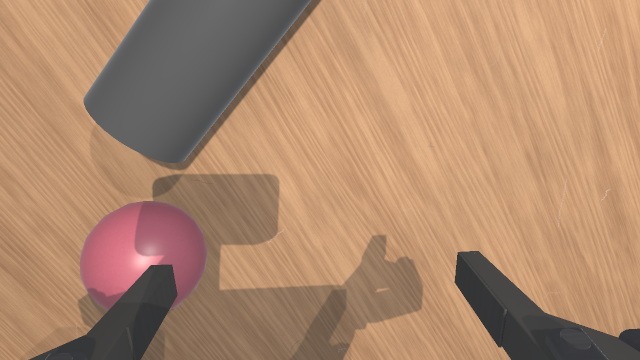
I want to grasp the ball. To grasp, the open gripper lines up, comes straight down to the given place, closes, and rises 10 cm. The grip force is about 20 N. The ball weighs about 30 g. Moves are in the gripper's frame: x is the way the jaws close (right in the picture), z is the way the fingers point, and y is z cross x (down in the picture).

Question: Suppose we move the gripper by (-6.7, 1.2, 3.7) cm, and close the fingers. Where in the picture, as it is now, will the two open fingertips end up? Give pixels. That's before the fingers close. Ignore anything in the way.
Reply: (39, 260) and (245, 251)

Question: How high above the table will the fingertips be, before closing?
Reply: 2.8 cm

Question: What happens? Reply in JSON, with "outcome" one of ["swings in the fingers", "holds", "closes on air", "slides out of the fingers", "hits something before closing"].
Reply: {"outcome": "holds"}

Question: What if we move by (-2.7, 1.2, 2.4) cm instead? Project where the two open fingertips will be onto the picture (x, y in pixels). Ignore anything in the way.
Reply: (128, 274) and (352, 264)
